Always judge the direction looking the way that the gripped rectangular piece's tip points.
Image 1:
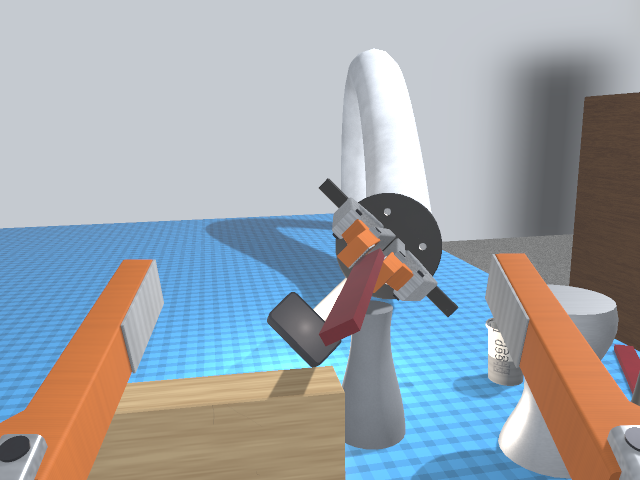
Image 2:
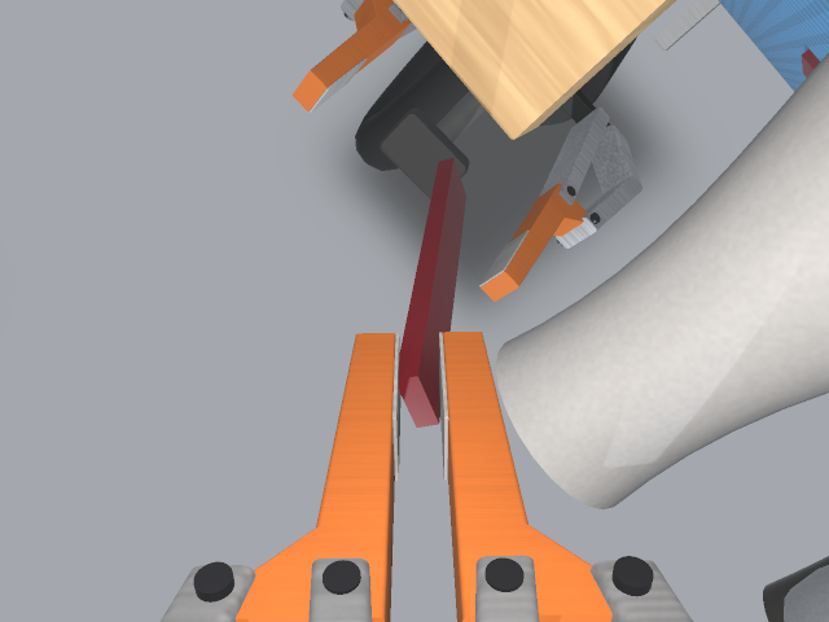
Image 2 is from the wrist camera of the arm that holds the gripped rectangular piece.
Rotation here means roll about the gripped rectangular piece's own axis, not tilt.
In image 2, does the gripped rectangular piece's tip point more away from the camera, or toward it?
Away
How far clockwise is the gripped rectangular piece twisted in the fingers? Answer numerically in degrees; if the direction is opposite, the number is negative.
-18
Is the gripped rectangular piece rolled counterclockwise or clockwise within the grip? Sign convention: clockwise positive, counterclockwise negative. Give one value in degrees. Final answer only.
-18
